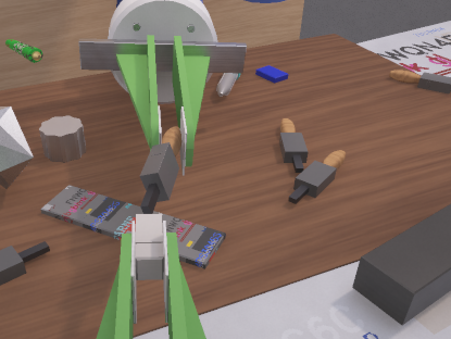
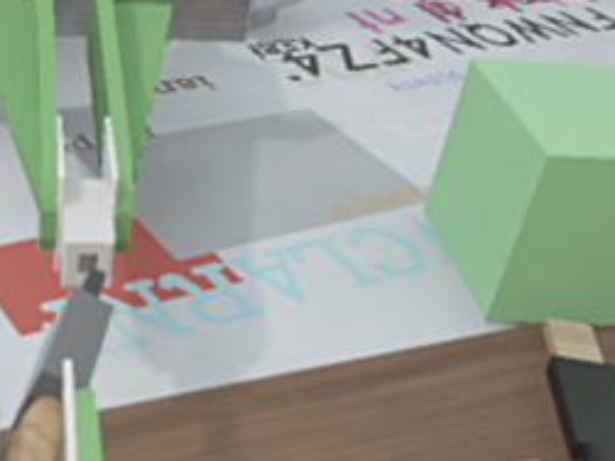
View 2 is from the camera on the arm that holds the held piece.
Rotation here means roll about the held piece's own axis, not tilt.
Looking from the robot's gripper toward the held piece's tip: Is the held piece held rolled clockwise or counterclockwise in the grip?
Clockwise

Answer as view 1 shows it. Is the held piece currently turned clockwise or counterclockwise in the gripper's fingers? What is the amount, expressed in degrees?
Counterclockwise, 22°

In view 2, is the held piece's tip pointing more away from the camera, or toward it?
Away

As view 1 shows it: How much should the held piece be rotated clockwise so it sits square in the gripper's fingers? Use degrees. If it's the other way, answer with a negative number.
22

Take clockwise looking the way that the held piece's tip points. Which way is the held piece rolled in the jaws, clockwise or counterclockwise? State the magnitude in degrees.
Clockwise, 22°
